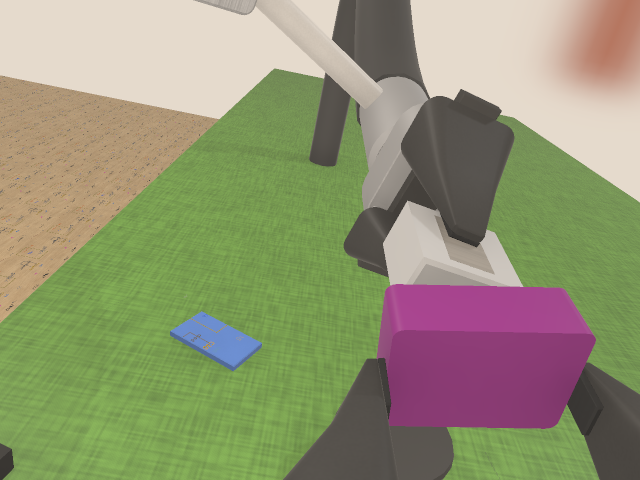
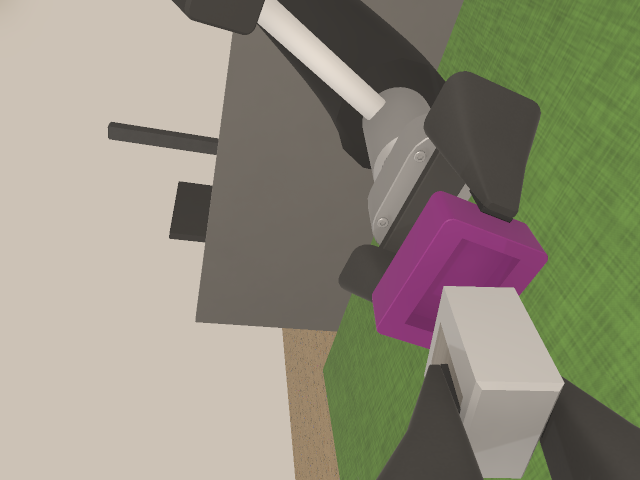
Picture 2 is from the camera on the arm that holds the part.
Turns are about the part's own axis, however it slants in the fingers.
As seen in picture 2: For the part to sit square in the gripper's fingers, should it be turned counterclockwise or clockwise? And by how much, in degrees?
Counterclockwise, 2 degrees

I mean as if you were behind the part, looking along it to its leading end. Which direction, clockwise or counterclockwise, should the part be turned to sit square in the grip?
Counterclockwise

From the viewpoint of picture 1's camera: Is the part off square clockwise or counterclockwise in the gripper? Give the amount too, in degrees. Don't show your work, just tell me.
Counterclockwise, 2 degrees

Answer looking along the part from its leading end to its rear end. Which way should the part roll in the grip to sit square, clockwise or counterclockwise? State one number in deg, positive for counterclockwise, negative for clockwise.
-2
